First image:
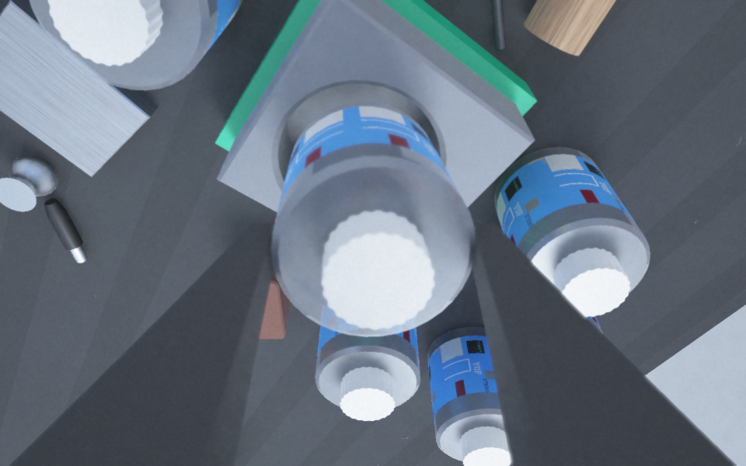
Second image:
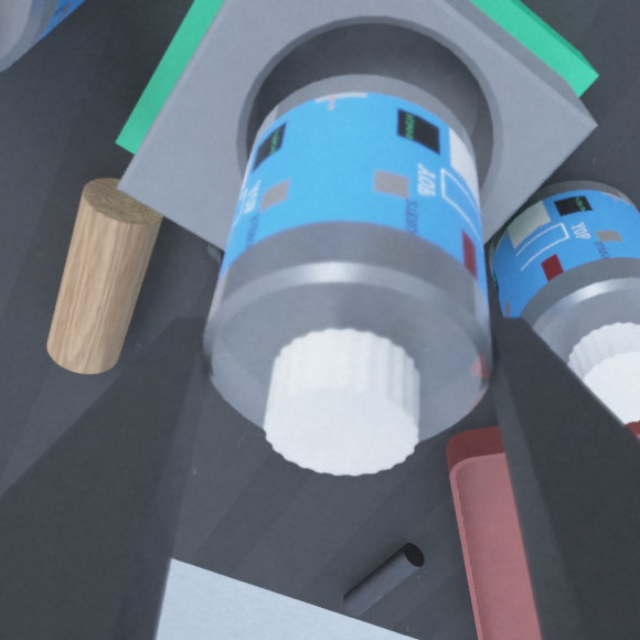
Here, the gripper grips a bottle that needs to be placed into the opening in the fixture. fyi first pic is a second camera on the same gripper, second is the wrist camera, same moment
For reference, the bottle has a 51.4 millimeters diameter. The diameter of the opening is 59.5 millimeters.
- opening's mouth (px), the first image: (359, 164)
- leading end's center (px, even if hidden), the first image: (363, 173)
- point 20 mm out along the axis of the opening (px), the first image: (357, 194)
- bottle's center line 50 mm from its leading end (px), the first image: (372, 238)
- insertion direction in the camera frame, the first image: [0.00, -0.60, 0.80]
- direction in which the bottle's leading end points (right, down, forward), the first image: [-0.06, -0.44, 0.89]
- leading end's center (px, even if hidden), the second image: (363, 172)
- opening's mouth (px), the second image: (369, 155)
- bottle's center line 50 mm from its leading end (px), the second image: (349, 333)
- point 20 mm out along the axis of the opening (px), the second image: (371, 193)
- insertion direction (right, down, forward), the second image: [0.00, -0.60, 0.80]
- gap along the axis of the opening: 7.8 mm
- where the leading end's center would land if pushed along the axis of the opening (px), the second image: (362, 158)
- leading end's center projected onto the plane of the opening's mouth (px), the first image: (363, 162)
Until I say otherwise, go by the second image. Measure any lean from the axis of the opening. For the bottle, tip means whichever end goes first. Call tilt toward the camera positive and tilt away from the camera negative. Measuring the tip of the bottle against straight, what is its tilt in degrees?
+11°
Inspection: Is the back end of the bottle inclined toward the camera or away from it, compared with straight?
The back end is inclined 11° away from the camera.
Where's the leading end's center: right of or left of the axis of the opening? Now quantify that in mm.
left, 1.8 mm
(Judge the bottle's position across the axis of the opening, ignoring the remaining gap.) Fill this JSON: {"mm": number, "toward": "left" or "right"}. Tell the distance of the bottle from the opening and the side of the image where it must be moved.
{"mm": 1.8, "toward": "right"}
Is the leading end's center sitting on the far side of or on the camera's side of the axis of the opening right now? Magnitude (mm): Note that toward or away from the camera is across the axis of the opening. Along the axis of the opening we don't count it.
far side, 0.7 mm
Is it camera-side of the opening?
No.
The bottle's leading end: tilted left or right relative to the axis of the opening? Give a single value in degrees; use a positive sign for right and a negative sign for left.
4
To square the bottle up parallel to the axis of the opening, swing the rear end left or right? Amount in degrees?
right, 4 deg
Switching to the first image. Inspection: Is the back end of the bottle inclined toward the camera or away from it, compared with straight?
The back end is inclined 11° toward the camera.
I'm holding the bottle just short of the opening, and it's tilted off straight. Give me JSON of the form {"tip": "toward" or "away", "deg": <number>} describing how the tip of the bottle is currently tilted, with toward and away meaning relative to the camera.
{"tip": "away", "deg": 11}
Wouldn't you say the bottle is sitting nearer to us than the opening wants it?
Yes
